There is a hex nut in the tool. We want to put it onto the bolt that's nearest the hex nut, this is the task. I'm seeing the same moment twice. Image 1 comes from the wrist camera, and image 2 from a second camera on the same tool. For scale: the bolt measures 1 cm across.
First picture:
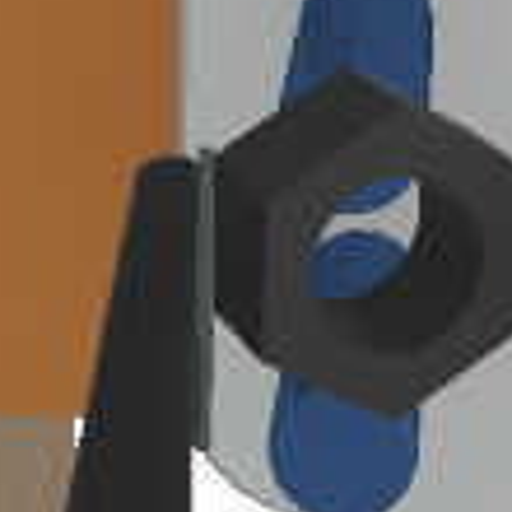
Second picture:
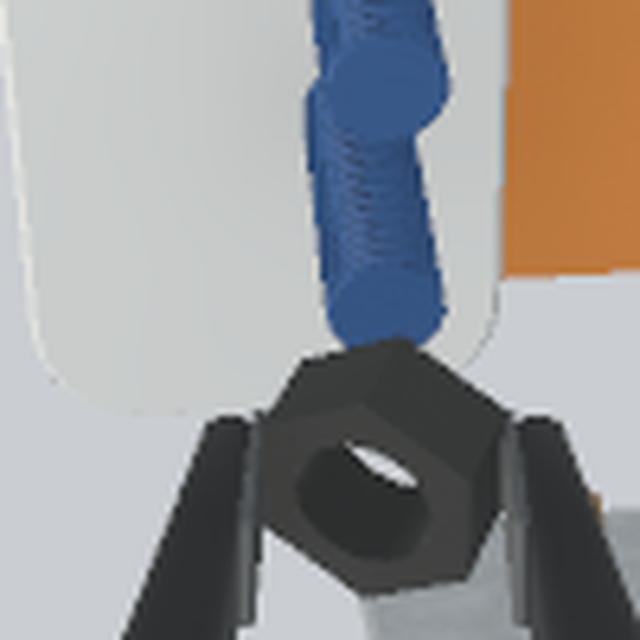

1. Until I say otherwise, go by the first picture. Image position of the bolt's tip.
[348, 143]
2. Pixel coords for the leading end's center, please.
[338, 215]
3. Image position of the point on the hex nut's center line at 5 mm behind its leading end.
[373, 244]
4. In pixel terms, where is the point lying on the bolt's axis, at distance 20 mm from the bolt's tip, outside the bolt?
[332, 253]
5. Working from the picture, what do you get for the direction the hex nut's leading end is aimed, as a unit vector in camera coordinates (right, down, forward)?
[-0.34, -0.19, 0.92]
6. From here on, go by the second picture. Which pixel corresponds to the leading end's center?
[403, 430]
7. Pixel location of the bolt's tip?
[386, 312]
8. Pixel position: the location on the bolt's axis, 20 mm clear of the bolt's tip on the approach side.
[413, 486]
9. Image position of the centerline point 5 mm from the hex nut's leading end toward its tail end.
[380, 473]
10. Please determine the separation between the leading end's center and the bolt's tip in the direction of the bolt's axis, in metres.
0.0139
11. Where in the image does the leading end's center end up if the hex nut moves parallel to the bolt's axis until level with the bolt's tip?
[386, 313]
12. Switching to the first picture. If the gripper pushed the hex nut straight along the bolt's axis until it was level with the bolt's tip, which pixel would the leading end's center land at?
[349, 142]
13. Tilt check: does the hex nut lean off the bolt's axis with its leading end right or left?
Left
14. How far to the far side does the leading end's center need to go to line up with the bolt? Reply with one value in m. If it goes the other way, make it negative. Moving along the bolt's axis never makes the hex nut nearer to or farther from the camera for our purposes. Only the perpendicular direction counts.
+0.0001
